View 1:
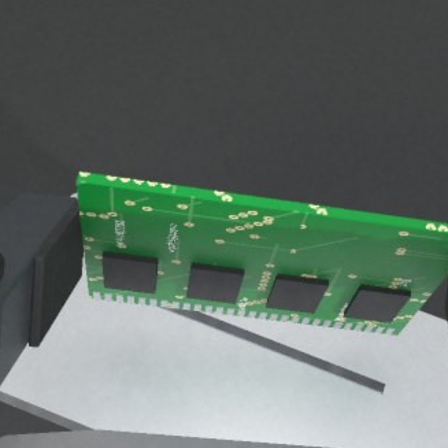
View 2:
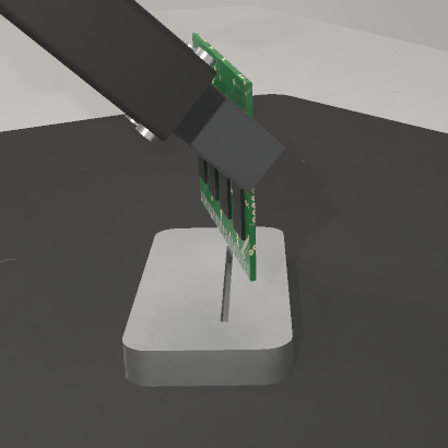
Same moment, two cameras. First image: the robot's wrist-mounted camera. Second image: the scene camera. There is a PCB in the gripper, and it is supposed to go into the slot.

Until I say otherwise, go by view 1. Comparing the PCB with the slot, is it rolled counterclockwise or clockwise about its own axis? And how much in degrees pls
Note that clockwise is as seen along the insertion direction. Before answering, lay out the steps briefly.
Across its lower end, its midline runs from x=95, y=294 to x=393, y=331
Matched to the slot, that would run from x=110, y=255 to x=386, y=371
So it's rolled about 16° counterclockwise
Final answer: 16 degrees counterclockwise
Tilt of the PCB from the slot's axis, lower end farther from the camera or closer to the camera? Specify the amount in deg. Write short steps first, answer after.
If it were straight, the PCB would be seen about 19° from end-on
It's seen about 18° from end-on
Its tail end leans 19 - 18 = 1° closer to the camera, so its lower end points farther from the camera
Final answer: 1 degree farther
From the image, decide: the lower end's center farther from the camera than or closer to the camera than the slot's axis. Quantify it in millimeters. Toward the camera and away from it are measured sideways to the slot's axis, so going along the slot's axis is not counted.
0.0 mm
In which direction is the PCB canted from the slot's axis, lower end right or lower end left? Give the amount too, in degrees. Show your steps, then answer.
Lower end at x=247, y=313
50 mm back along its center line: x=284, y=205
If it were straight, that would be at x=256, y=193
The difference has a component of 28.9 px right
At about 7.08 px/mm, that's 28.9 / 7.08 = 4.1 mm
Its tail end leans asin(4.1 / 50) = 5° that way, so its lower end points left
Final answer: 5 degrees left
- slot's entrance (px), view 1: x=246, y=335
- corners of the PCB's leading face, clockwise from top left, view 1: x=96, y=290, x=393, y=326, x=393, y=335, x=94, y=299
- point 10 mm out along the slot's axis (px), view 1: x=247, y=318
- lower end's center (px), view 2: x=226, y=237
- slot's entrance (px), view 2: x=227, y=279
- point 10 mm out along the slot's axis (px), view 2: x=226, y=246
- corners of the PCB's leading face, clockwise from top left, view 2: x=201, y=202, x=206, y=201, x=255, y=279, x=249, y=280
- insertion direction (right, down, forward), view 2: [0.02, 0.91, 0.42]
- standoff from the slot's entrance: 12.9 mm
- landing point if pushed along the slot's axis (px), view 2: x=227, y=279
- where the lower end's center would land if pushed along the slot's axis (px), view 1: x=246, y=335
